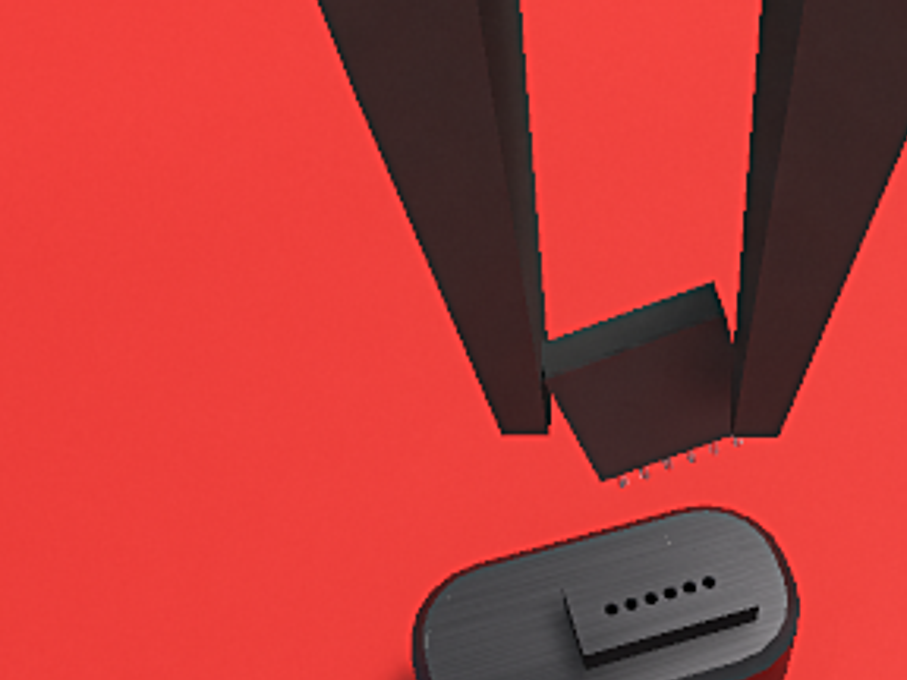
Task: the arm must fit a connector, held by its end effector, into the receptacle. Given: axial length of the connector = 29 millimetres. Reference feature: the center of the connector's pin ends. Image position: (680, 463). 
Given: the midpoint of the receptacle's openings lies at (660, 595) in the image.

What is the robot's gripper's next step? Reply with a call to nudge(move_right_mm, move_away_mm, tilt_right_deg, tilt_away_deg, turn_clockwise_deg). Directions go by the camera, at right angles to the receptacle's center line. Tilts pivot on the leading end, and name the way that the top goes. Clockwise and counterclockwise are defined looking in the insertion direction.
nudge(-1.8, -1.0, 10, 9, -1)
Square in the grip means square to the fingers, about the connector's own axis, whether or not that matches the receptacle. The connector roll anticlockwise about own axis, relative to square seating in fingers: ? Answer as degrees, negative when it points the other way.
17
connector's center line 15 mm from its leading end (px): (656, 401)
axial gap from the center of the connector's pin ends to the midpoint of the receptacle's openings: 30 mm
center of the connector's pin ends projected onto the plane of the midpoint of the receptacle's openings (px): (674, 589)
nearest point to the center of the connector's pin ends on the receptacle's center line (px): (663, 470)
